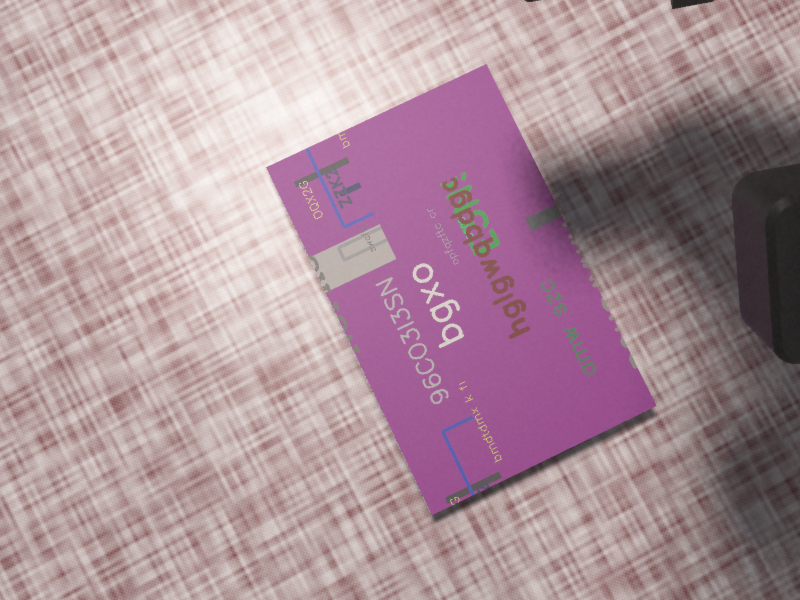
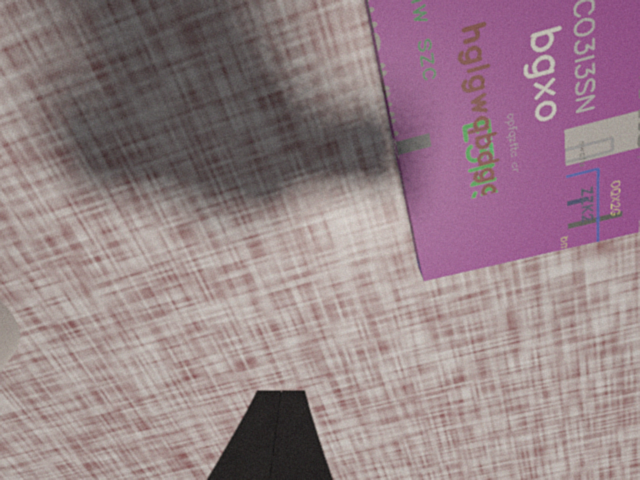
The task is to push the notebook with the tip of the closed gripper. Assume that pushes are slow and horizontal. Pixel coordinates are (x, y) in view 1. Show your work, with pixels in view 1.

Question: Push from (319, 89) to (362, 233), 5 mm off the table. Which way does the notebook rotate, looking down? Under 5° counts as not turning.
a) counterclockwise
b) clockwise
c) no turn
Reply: Center of mass: (458, 287)
Looking along the push, its line passes 27 mm right of the center of mass.
Pushing on the right turns it counterclockwise.
Answer: a
